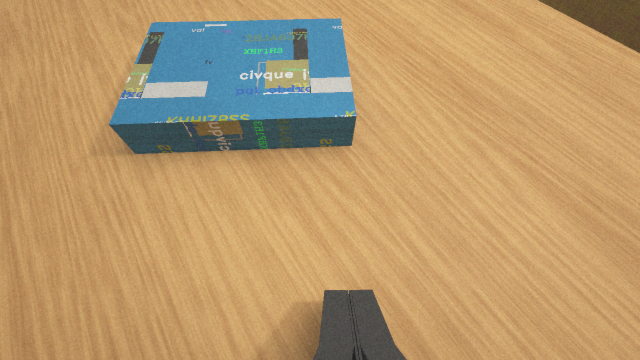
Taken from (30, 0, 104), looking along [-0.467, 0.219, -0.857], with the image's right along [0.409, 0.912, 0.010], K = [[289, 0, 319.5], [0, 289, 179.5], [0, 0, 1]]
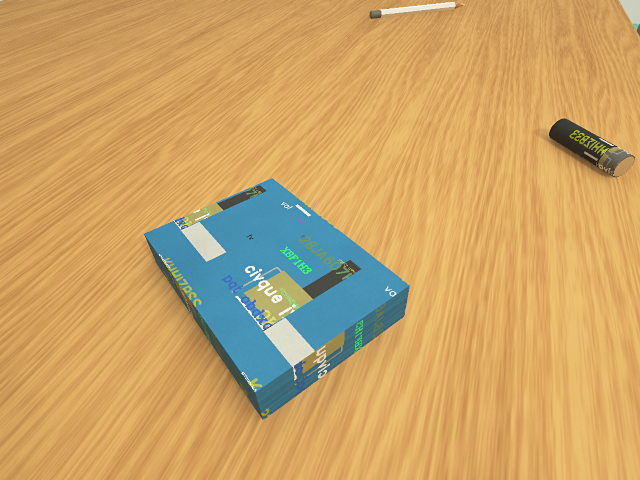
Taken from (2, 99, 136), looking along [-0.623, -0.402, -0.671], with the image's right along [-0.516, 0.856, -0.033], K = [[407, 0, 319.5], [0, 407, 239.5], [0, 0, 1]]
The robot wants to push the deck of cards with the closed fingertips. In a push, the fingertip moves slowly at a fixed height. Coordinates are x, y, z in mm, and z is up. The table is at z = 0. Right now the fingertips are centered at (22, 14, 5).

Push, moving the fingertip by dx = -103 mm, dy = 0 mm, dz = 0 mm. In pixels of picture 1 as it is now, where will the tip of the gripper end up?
(251, 94)

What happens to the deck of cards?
It slides along with almost no turn.
